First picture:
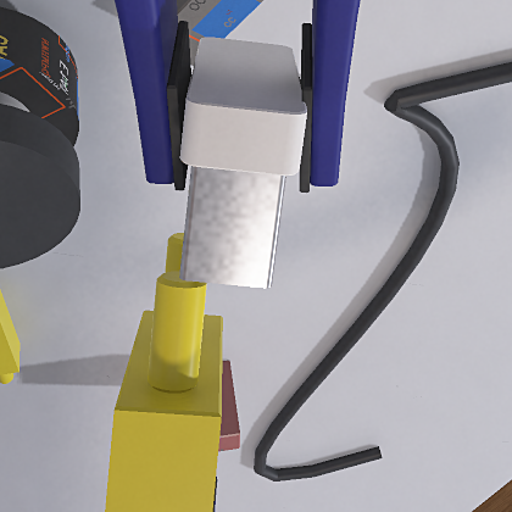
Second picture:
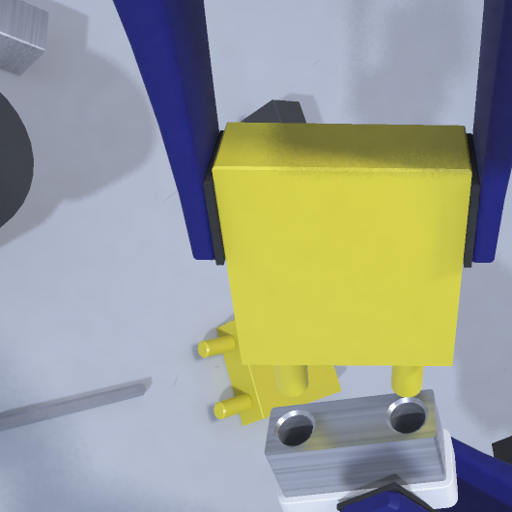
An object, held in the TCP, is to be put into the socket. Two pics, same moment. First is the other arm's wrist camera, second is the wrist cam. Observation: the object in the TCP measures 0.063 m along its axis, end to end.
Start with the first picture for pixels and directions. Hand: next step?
Tilt the object's rear end 11° away from the viewer, pivoting on its tip. Move the object 0.57 cm to the right and 0.07 cm away from the viewer. Then slide it straight in.
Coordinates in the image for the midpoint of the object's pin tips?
(186, 254)
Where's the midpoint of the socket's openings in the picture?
(228, 227)
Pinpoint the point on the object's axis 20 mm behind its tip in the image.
(173, 388)
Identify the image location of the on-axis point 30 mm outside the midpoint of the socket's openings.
(206, 409)
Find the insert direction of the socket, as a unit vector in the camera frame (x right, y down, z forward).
[0.13, -0.96, -0.23]
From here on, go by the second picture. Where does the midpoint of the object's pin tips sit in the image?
(350, 385)
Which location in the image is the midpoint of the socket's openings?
(350, 421)
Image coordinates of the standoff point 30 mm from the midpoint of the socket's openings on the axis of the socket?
(317, 325)
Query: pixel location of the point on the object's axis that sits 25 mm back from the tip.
(348, 305)
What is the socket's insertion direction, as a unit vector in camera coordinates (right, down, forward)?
[0.17, 0.80, 0.57]
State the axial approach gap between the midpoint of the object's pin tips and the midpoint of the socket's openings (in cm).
0.46 cm
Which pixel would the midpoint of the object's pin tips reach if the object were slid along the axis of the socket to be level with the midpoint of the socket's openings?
(354, 399)
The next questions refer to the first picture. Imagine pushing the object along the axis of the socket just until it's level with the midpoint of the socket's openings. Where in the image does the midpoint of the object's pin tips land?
(189, 225)
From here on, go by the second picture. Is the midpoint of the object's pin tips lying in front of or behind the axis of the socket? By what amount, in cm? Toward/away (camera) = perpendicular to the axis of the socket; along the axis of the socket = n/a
Behind, 0.52 cm
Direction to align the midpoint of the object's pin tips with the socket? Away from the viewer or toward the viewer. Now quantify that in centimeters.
Toward, 0.52 cm
